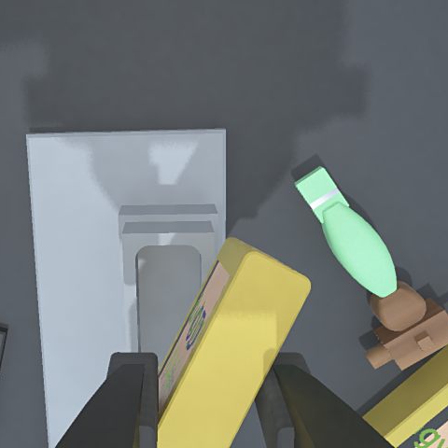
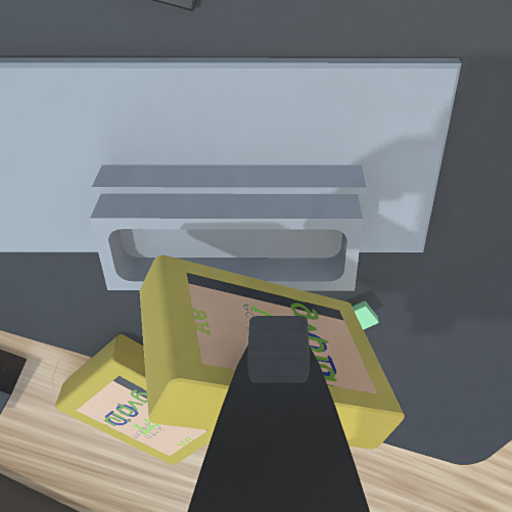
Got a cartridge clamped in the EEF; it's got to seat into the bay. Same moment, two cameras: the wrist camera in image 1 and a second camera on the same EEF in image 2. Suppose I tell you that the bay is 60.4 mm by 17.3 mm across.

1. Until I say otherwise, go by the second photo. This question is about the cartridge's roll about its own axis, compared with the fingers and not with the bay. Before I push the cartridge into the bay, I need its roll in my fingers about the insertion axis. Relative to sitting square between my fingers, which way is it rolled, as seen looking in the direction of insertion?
Clockwise
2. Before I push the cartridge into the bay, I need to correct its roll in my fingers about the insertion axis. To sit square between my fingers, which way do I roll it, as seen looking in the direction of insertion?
Counterclockwise
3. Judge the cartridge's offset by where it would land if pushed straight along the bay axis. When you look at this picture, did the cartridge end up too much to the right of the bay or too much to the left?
right
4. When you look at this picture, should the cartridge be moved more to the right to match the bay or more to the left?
left
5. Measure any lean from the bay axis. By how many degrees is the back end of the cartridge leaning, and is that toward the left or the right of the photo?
13°, toward the right.
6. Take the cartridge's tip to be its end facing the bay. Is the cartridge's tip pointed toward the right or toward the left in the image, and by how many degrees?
Toward the left, 13°
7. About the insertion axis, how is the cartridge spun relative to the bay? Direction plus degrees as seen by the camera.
CW 28°
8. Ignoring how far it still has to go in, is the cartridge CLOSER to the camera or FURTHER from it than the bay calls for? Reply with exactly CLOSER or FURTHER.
FURTHER
